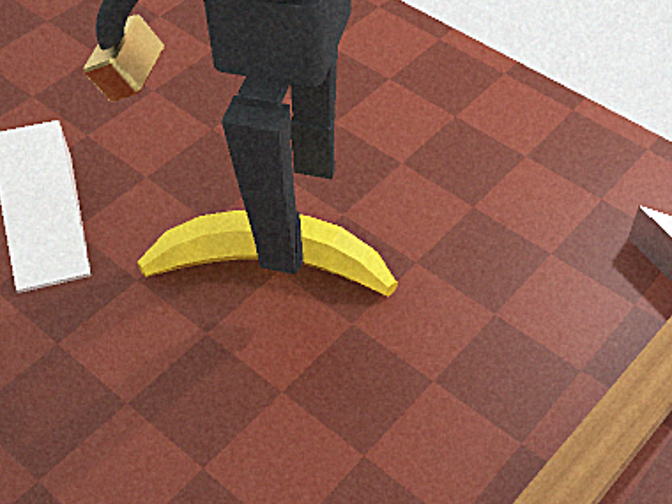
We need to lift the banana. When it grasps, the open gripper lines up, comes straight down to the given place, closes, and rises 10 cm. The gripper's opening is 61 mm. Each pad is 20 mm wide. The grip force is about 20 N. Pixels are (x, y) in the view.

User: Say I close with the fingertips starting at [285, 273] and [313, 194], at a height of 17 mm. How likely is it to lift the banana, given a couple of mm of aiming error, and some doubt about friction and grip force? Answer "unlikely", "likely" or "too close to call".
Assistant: too close to call
